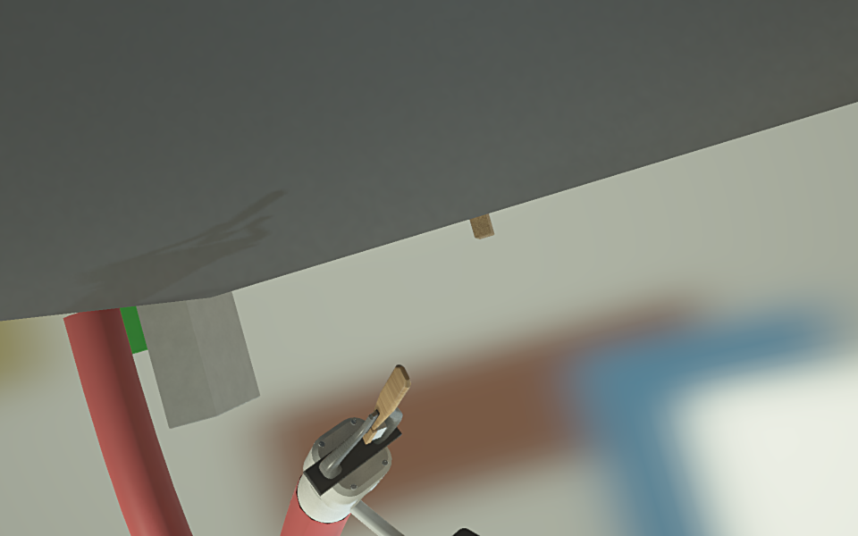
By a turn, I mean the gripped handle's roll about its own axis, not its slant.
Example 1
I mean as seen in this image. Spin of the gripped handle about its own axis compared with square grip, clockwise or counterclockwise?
Clockwise
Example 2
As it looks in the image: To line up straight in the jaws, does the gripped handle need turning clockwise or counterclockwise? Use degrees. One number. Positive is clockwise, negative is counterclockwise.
-15
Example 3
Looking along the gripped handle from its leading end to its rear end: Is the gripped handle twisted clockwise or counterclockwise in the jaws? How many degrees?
Clockwise, 15°
